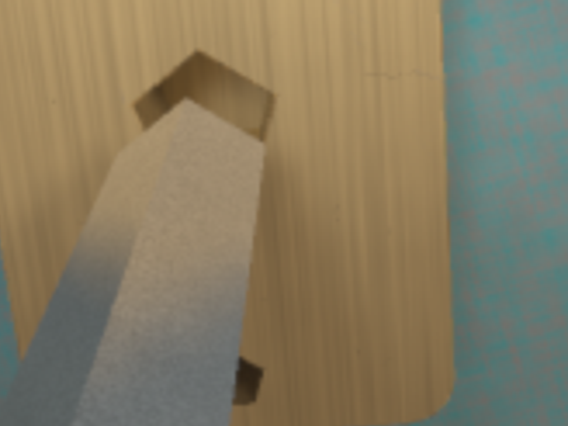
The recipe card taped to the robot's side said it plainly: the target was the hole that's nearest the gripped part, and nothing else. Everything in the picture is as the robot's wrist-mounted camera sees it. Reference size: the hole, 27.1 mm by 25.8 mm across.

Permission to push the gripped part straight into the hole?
Yes. It's lined up and straight, so guide it straight in.
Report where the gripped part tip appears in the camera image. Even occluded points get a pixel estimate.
(194, 169)
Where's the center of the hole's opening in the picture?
(205, 123)
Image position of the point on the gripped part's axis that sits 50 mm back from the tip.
(158, 300)
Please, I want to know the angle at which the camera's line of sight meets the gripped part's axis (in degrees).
22°
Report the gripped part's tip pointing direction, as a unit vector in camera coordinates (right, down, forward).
[-0.05, -0.33, 0.94]
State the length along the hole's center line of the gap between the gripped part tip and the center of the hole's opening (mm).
24.5 mm
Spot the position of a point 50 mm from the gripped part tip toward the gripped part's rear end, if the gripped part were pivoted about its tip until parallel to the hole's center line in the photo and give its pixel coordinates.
(162, 300)
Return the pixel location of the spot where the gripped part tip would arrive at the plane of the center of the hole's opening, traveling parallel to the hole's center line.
(205, 124)
